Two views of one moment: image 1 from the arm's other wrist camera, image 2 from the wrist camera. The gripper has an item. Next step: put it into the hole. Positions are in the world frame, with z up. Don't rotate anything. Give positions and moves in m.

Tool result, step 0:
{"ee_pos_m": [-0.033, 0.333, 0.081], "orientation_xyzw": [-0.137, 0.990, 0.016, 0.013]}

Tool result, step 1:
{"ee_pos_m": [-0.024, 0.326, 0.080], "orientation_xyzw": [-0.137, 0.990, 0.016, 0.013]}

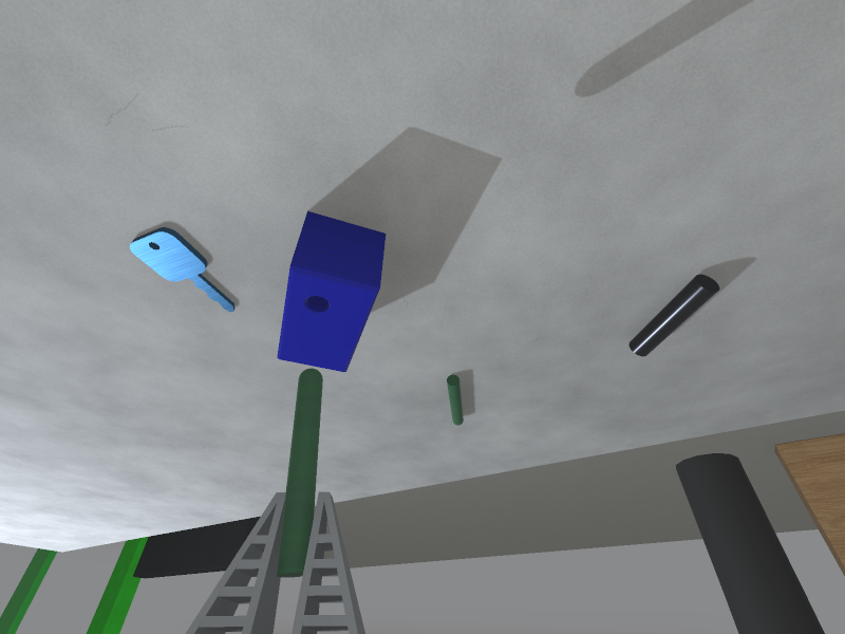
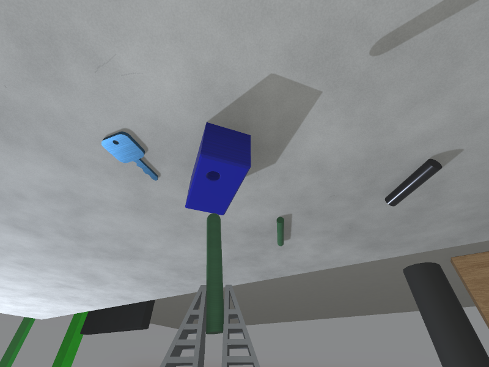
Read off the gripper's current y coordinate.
0.326
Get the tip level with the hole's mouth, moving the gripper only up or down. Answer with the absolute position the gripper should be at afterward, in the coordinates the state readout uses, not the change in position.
[-0.024, 0.326, 0.053]
